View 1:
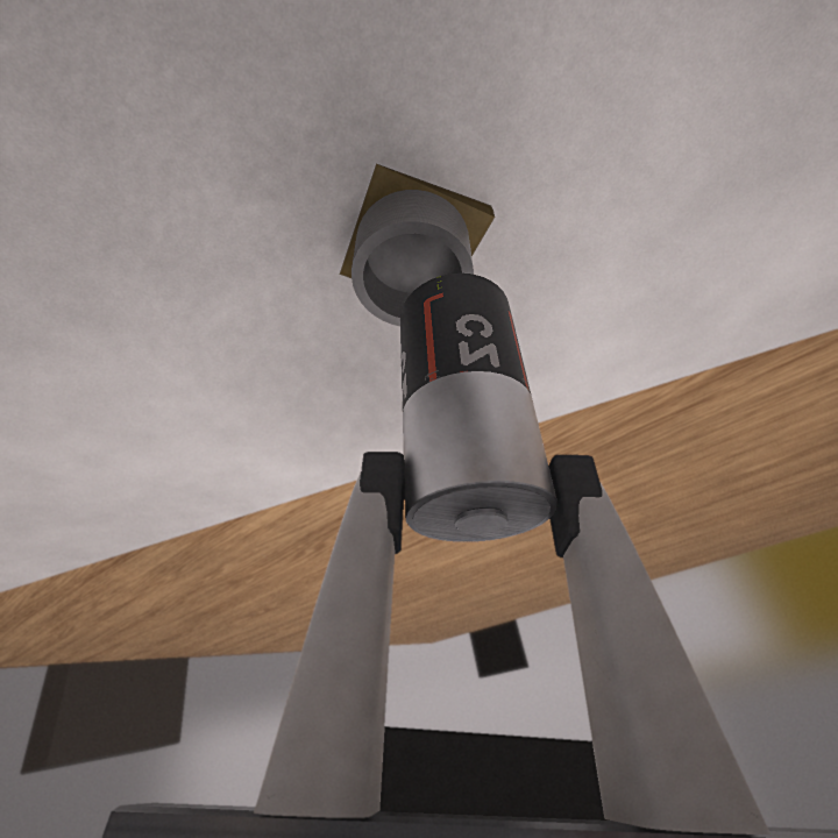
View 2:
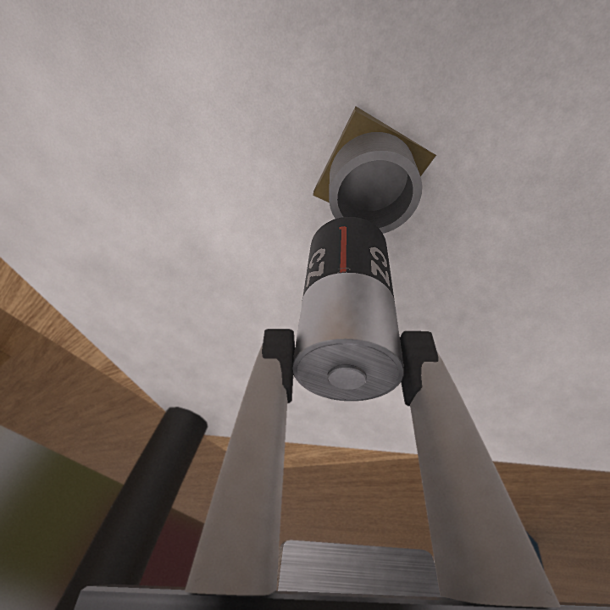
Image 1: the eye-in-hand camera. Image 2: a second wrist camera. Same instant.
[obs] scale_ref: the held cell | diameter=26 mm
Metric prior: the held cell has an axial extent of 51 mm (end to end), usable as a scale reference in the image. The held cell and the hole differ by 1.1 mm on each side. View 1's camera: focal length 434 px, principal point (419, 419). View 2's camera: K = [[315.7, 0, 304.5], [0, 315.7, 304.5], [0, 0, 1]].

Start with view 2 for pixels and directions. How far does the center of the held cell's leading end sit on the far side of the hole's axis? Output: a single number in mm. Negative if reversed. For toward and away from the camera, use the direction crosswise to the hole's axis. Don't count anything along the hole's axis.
4.1

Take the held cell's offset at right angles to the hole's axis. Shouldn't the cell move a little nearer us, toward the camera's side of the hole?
Yes

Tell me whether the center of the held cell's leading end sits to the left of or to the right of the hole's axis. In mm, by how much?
11.2 mm left

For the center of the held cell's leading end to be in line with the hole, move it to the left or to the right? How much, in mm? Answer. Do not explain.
11.2 mm right

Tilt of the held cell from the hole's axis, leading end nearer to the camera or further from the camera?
further

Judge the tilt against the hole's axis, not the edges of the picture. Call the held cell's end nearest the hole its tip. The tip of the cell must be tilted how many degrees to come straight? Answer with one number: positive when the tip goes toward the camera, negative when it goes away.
+2.8°
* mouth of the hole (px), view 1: (412, 280)
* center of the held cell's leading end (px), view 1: (454, 318)
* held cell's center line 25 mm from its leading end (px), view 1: (465, 401)
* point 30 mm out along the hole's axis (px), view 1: (412, 354)
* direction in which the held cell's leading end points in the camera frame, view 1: [-0.04, -0.82, 0.57]
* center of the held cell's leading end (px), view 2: (347, 250)
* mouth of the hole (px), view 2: (374, 197)
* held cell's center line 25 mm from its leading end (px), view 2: (347, 300)
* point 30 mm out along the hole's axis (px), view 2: (382, 245)
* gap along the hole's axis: 24.5 mm
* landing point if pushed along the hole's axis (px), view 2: (346, 211)
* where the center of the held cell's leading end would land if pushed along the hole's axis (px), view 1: (449, 259)
